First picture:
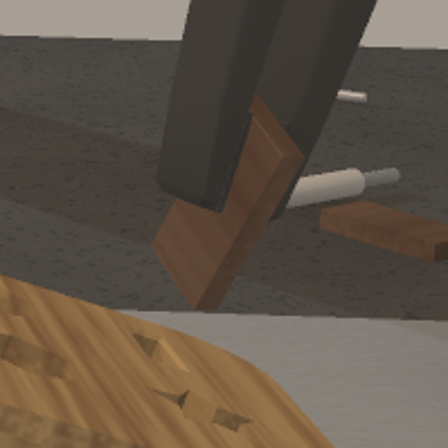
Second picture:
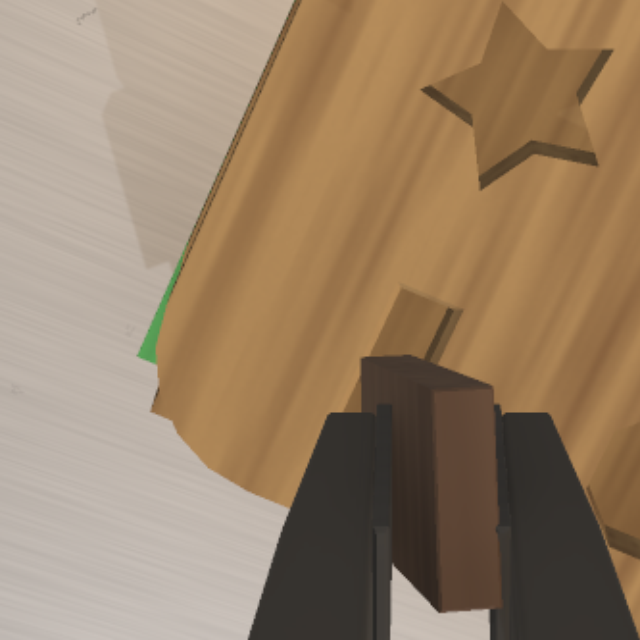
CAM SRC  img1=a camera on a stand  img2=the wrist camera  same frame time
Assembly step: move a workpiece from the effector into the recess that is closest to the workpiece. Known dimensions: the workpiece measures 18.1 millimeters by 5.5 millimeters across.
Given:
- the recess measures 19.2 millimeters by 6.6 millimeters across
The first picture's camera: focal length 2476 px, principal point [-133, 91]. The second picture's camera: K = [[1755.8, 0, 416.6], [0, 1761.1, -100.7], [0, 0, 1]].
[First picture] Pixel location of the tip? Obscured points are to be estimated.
[182, 278]

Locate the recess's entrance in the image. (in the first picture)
[156, 348]

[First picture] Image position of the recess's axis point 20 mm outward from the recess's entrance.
[194, 253]

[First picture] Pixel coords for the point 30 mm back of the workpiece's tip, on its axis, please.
[249, 161]

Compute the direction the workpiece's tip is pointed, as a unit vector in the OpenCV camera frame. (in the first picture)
[-0.34, 0.77, 0.54]

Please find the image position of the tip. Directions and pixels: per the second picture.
[387, 443]

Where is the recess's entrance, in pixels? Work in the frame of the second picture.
[393, 374]

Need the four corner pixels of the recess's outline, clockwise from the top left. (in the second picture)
[401, 290], [454, 312], [386, 456], [333, 434]

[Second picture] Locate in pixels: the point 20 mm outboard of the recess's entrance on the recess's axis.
[391, 461]

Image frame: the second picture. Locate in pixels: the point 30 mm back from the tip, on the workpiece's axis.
[445, 483]

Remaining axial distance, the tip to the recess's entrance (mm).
14.5 mm

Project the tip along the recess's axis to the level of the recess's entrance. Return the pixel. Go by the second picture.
[389, 381]

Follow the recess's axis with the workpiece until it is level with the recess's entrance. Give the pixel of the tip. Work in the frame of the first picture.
[155, 346]

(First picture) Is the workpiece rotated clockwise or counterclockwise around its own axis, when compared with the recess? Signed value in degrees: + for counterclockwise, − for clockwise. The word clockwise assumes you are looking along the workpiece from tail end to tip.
24

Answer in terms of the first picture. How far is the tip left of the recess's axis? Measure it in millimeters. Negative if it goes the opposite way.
0.3

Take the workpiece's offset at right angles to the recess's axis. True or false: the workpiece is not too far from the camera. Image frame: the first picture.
False

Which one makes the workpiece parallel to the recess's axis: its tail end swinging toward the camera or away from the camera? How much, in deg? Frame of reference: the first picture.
Away, 23°

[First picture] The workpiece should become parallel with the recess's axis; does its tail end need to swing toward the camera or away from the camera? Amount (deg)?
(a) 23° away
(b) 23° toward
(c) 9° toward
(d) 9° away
a

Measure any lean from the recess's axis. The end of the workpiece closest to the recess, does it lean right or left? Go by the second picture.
It leans left.

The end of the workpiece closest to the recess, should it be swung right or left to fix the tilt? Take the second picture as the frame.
It should be swung right.

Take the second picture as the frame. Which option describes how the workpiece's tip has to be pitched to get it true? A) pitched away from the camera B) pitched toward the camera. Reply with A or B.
B

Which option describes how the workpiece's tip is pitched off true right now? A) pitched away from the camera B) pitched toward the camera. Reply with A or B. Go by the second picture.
A
